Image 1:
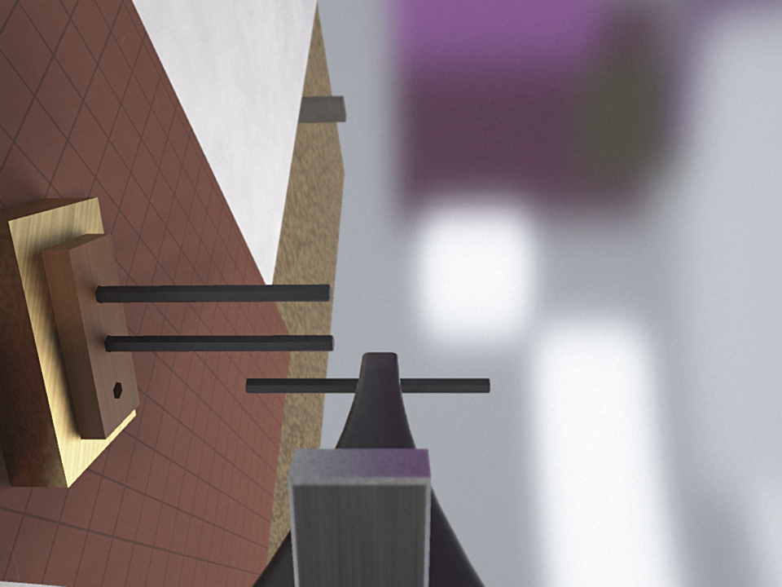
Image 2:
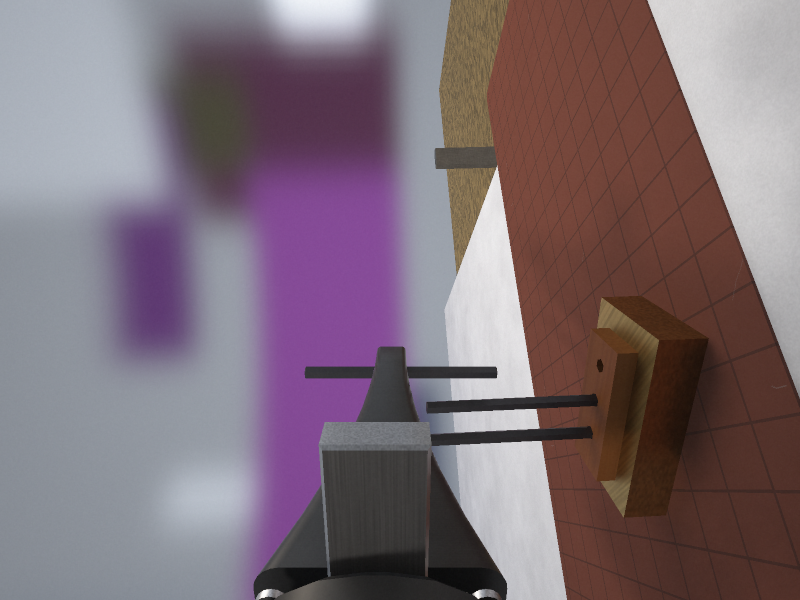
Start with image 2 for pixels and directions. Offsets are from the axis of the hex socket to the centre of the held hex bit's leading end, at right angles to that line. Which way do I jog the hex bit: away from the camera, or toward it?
toward
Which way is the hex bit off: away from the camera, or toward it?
away
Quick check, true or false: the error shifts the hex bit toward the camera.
False
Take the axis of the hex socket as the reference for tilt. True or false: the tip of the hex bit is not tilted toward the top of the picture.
True
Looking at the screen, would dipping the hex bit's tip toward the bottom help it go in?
No
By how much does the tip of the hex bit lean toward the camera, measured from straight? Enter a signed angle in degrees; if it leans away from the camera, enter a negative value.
2°
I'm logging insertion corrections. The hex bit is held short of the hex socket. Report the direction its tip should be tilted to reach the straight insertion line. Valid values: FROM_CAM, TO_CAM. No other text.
FROM_CAM
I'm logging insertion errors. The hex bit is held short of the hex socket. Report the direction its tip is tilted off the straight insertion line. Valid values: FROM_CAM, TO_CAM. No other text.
TO_CAM
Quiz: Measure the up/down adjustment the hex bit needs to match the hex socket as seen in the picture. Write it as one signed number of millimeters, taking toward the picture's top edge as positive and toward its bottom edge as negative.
+0.9 mm
